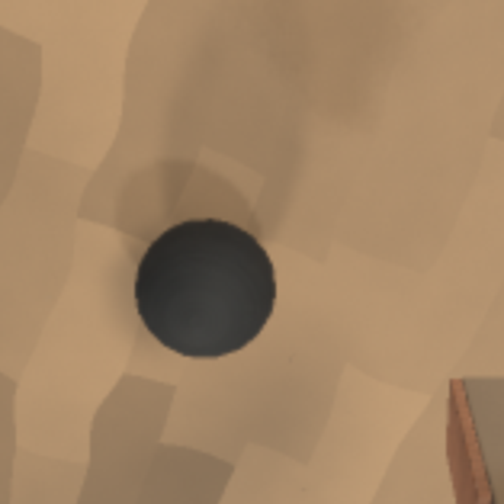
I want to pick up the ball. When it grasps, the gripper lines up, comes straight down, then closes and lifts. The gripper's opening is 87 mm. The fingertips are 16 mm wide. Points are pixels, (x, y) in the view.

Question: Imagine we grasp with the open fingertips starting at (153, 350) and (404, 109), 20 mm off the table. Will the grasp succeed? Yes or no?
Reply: Yes
